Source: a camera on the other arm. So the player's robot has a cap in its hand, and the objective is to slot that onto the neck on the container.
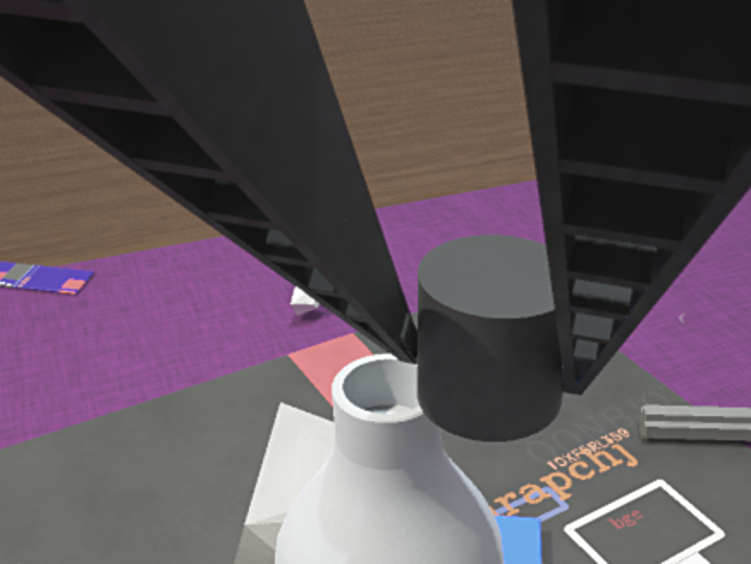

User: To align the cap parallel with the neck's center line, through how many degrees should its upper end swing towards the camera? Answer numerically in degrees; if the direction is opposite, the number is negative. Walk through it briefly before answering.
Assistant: If it were straight, the cap would be seen about 52° from end-on
It's seen about 52° from end-on
Its upper end leans 52 - 52 = 0°
So: 0
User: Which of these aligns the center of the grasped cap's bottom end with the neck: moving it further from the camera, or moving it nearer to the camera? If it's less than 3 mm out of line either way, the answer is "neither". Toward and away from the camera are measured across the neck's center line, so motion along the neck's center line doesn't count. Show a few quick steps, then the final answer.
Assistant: Bottom at [489, 395], neck at [387, 385]
Gap along the axis ≈ 1.9 mm
Pushed straight on, it lands at [488, 403]
Its miss has a component of 14.9 px nearer to the camera
Scale that way ≈ 3.25 px/mm
Offset = 14.9 / 3.25 = 4.6 mm
So: Further
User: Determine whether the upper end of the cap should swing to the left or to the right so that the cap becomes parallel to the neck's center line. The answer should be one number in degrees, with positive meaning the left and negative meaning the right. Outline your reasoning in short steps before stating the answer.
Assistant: Bottom at [489, 395]
20 mm back along its center line: [496, 305]
If it were straight, that would be at [496, 305]
The difference has a component of 0.0 px to the left
At about 5.74 px/mm, that's 0.0 / 5.74 = 0.0 mm
Its upper end leans asin(0.0 / 20) = 0° that way
So: 0
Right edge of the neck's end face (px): [439, 386]
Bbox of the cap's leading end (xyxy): [416, 352, 561, 443]
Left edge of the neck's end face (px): [334, 383]
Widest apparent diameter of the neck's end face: 105 px
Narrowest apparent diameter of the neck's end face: 64 px
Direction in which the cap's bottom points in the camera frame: [-0.03, 0.77, 0.63]
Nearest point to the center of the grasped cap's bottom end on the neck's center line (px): [387, 377]
